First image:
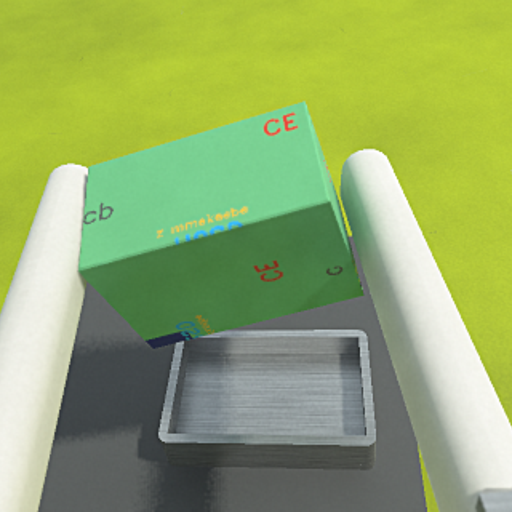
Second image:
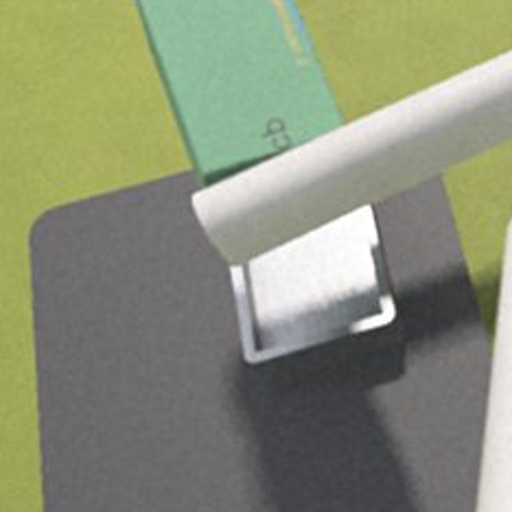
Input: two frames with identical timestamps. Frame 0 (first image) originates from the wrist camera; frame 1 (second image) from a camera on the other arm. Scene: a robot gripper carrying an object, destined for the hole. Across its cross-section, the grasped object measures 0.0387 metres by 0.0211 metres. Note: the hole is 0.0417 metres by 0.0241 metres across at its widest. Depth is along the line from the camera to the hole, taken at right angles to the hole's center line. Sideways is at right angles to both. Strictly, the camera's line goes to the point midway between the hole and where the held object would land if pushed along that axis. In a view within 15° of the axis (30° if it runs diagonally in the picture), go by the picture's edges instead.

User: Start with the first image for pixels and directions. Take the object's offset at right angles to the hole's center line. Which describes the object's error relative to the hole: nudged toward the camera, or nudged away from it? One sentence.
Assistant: It's nudged toward the camera.
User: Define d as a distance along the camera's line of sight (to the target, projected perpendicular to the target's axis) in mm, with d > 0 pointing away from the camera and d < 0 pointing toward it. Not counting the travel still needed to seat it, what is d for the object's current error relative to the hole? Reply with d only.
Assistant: -1.5
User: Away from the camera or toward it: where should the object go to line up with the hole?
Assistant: Away from it
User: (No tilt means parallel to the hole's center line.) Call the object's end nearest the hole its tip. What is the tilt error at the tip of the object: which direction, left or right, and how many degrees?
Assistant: Right, 13°
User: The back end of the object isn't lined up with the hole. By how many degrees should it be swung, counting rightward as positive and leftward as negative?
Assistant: +13°
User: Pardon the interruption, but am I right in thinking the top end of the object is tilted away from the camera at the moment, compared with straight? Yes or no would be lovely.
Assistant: No
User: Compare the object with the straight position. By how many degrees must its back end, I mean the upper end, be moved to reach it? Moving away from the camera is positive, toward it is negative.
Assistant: +9°
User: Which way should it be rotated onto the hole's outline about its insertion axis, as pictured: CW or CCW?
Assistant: CW
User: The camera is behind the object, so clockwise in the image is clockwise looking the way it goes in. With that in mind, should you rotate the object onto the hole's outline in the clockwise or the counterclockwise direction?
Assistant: Rotate it in the clockwise direction.
